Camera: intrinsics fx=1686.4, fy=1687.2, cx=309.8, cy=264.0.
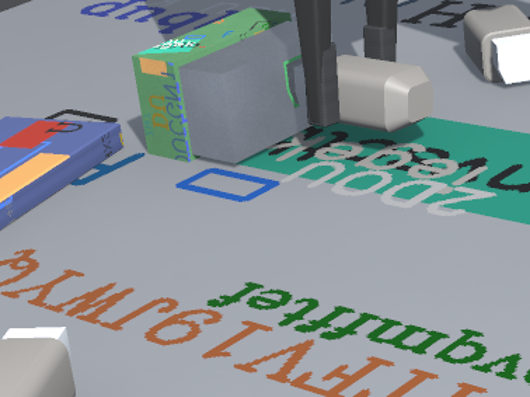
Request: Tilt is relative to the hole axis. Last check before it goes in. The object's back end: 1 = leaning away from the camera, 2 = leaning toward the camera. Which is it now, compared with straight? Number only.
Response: 1
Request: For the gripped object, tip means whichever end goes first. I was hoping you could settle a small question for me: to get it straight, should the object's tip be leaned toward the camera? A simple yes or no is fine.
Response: No
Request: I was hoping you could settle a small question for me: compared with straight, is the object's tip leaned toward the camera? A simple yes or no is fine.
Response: Yes
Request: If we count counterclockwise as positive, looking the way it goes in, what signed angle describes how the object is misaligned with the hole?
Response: -5°
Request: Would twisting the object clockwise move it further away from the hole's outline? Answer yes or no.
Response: Yes
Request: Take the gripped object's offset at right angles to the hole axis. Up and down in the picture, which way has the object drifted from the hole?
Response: Down
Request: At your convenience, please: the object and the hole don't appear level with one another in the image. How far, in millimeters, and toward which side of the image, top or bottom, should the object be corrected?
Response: Toward the top, 1.1 mm
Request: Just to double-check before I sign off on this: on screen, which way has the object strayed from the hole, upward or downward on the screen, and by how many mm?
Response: Downward, 1.1 mm
